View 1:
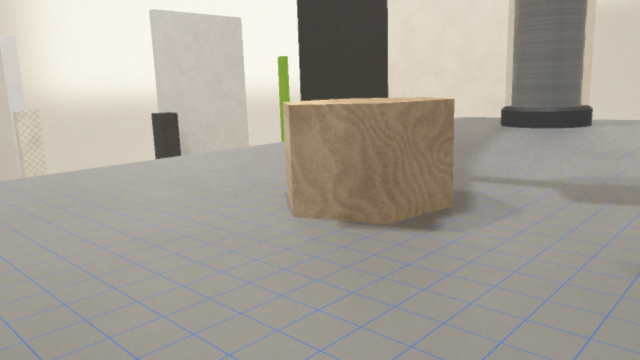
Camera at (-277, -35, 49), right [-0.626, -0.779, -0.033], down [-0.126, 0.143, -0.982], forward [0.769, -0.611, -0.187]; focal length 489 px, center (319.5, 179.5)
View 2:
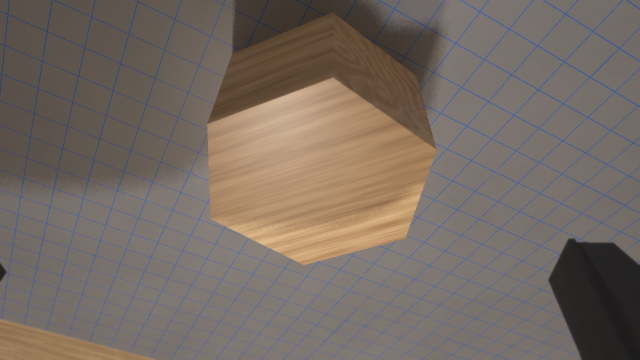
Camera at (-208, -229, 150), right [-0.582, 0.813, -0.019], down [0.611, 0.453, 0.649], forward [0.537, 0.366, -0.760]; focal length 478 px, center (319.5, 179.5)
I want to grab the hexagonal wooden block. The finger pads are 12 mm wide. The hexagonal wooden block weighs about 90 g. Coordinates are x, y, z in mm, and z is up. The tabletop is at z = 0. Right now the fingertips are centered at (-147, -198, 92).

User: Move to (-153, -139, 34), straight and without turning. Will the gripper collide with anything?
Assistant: Yes
